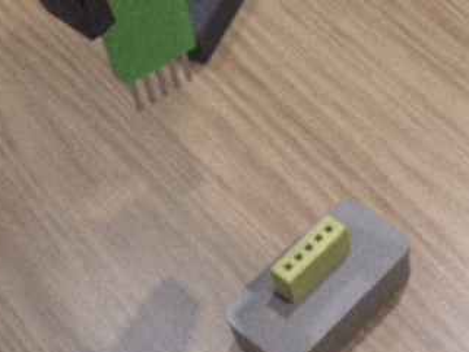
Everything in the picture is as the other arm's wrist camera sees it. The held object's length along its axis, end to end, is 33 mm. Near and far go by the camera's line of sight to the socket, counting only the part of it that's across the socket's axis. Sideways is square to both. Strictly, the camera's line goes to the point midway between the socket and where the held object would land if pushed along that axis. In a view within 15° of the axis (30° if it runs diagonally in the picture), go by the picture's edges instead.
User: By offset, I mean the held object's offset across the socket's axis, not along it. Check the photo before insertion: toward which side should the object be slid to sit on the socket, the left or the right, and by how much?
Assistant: The right, 20.2 mm
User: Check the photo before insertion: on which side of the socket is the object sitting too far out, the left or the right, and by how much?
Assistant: The left, 20.2 mm
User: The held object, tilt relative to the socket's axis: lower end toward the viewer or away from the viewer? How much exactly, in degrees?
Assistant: toward, 8°
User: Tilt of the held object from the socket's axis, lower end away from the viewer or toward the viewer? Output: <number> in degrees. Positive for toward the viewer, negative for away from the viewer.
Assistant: 8
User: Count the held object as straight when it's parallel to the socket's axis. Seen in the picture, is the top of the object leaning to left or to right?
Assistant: right
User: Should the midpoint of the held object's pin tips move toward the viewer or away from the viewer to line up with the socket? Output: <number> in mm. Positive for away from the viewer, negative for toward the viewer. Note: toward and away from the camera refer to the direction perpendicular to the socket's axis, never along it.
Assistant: -31.2
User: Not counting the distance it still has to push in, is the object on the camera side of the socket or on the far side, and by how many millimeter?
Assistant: On the far side, 31.2 mm.
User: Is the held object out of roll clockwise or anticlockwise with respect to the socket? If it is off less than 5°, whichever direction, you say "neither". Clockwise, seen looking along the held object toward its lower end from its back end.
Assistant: neither
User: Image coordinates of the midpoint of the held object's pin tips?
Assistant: x=165, y=95
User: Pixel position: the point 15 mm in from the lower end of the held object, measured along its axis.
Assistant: x=148, y=33
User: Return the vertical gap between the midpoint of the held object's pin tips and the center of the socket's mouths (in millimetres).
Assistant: 26.4 mm
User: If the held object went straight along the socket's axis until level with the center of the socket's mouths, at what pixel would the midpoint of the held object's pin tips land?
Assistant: x=196, y=173
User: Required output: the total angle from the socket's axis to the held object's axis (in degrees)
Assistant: 9°
